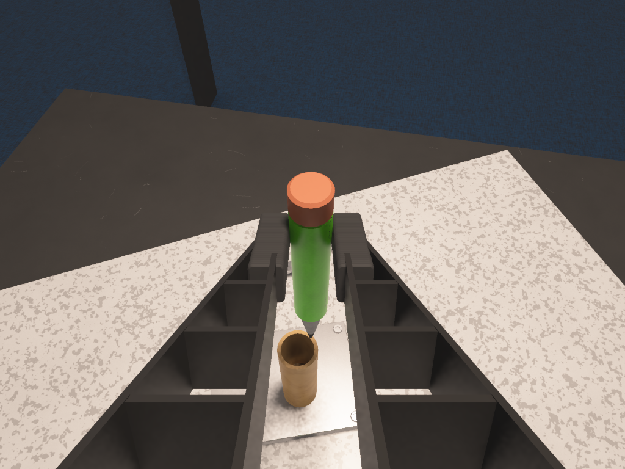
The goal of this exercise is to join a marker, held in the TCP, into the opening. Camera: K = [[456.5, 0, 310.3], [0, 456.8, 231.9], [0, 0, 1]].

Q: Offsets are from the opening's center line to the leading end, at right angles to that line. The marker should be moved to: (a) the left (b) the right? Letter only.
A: a
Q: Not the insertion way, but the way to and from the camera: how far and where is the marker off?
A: 1.3 mm too far from the camera
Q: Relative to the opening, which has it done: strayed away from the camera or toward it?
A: away
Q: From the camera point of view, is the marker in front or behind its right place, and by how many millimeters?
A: Behind, 1.3 mm
